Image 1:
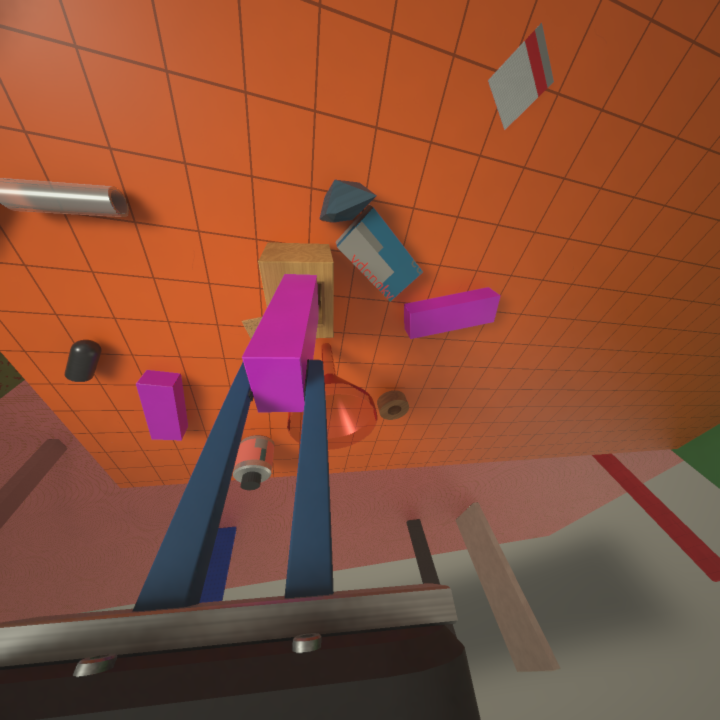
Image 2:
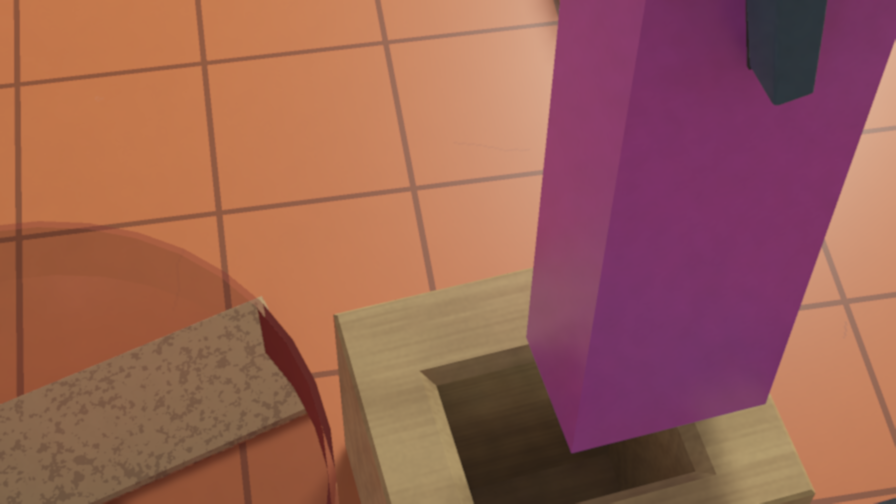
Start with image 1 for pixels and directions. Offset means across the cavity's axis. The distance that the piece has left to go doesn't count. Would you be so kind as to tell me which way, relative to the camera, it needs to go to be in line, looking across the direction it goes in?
Away from the camera
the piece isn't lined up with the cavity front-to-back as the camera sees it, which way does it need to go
back, away from the camera
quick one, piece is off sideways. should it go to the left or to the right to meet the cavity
to the right
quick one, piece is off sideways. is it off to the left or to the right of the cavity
to the left
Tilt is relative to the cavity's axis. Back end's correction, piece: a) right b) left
a
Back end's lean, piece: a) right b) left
b
